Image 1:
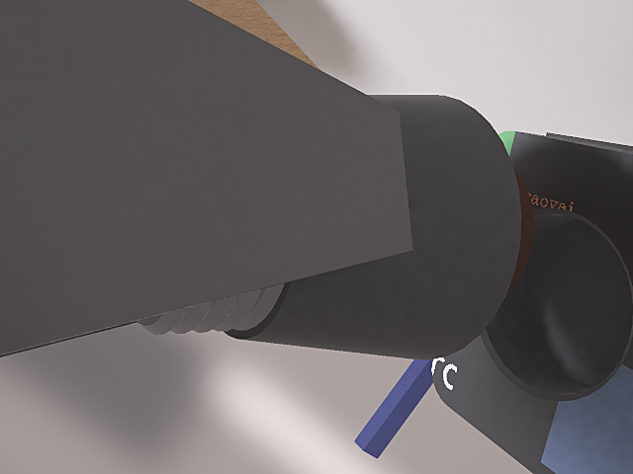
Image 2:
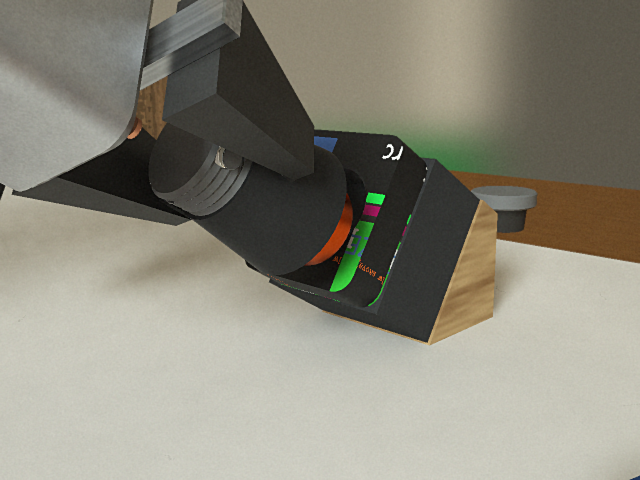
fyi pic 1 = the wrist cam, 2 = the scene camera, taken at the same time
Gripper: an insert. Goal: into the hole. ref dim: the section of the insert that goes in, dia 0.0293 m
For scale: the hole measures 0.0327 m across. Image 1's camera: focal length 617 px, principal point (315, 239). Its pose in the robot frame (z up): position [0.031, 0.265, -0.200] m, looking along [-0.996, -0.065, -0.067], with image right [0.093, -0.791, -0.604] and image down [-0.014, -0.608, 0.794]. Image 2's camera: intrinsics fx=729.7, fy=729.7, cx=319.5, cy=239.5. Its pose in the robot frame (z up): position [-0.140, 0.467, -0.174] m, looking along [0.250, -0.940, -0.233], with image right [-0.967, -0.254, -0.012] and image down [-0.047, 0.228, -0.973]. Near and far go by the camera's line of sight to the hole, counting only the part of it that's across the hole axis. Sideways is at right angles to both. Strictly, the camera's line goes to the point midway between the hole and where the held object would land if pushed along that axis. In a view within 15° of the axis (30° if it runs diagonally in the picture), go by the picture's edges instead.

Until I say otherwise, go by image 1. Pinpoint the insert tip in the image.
(469, 230)
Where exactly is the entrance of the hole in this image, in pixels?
(543, 303)
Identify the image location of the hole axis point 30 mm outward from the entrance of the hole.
(414, 309)
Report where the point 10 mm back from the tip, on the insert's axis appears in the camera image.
(429, 228)
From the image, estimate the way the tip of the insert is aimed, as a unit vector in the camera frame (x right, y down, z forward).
[0.83, 0.03, 0.55]
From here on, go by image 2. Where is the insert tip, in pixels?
(320, 225)
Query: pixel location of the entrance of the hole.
(326, 207)
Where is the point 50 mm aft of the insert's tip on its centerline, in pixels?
(208, 161)
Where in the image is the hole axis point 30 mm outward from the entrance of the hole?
(272, 170)
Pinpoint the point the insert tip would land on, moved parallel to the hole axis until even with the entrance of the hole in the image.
(338, 238)
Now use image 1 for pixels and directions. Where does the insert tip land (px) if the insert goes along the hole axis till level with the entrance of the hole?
(511, 231)
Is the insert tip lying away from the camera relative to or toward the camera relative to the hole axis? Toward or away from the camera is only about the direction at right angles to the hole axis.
Away
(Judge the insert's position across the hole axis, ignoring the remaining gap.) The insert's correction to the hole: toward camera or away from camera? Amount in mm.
Toward camera, 7.3 mm.
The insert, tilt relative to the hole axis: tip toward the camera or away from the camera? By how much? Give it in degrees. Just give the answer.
Away, 3 deg
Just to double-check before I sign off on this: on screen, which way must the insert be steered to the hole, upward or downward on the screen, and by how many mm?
Downward, 13.3 mm
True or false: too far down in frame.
False
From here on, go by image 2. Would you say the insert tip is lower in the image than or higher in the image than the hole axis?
Lower
